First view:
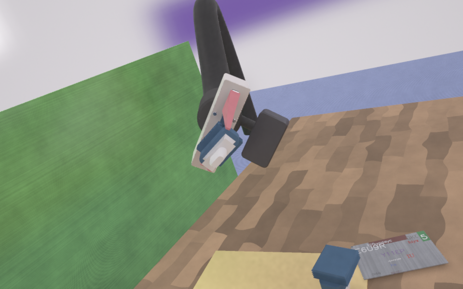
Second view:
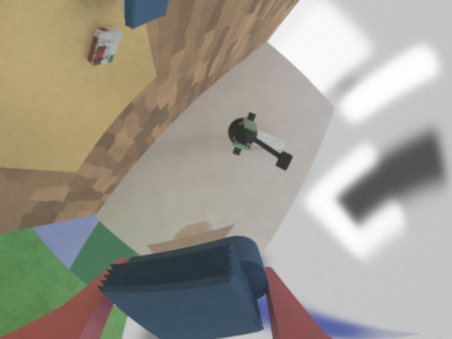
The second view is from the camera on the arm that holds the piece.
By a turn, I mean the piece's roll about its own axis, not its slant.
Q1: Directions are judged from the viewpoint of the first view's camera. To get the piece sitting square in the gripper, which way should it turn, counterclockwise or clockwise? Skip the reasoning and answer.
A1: Counterclockwise
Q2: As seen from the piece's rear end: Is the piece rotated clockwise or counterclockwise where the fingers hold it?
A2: Counterclockwise
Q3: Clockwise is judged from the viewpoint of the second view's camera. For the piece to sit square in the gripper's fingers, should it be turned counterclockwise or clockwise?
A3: Clockwise
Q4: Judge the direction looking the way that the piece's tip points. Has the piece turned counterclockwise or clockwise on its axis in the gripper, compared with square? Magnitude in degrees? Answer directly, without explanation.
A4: Counterclockwise, 18°
